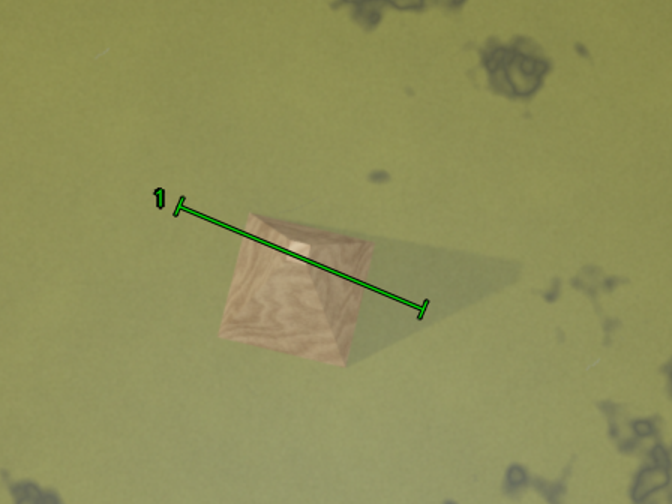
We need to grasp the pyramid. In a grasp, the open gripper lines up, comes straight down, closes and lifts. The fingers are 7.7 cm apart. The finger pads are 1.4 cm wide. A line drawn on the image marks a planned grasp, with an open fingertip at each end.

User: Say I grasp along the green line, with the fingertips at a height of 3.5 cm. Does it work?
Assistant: Yes
